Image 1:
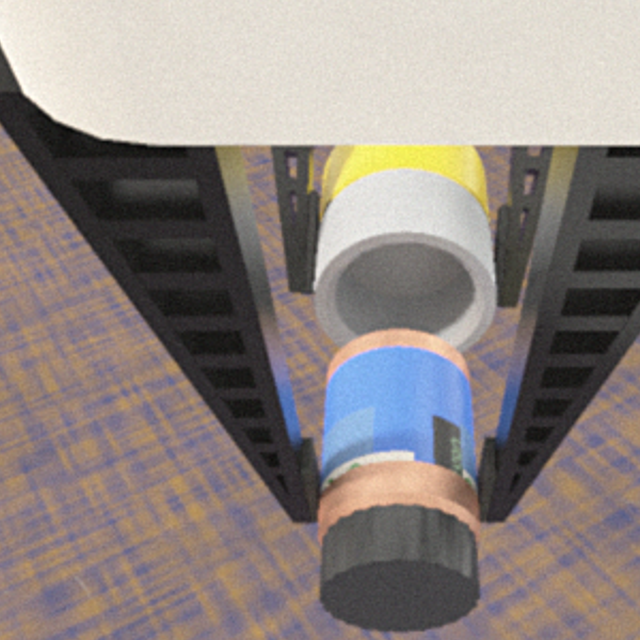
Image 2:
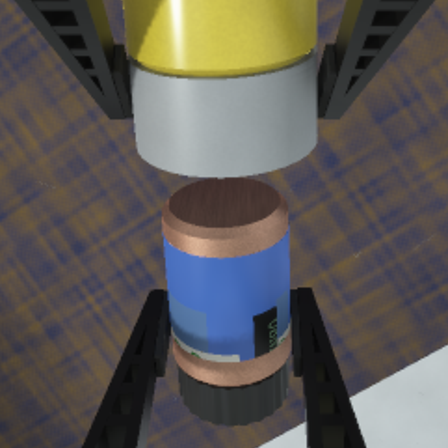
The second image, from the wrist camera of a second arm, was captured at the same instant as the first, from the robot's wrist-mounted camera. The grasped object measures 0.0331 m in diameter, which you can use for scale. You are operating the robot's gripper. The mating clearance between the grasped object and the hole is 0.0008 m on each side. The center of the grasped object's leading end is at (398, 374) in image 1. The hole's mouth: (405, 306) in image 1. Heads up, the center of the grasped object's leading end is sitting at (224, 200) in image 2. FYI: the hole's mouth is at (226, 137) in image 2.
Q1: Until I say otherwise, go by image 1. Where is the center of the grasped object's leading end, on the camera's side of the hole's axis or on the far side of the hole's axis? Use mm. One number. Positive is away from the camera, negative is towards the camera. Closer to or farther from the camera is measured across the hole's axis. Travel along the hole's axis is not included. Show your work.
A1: Image 1: leading end at (398, 374), hole at (405, 306)
Image 2: leading end at (224, 200), hole at (226, 137)
Let g be the gap along the axis, d the offset away from image 1's camera, and s the offset to the right in image 1
s ≈ -1.7 mm
In image 1 it looks 15.7 mm out along the axis: 0.69 g + 0.72 d = 15.7
In image 2 it looks 16.2 mm out along the axis: 0.92 g - 0.39 d + 0.03 s = 16.2
Solving: g = 19.1 mm, d = 3.5 mm
Answer: 3.5
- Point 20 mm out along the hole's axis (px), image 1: (405, 368)
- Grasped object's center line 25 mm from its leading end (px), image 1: (398, 460)
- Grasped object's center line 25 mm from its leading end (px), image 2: (228, 283)
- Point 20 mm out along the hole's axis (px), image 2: (230, 210)
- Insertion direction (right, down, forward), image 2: [-0.05, -0.94, -0.34]
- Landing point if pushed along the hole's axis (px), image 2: (220, 132)
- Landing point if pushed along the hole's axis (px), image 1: (398, 316)
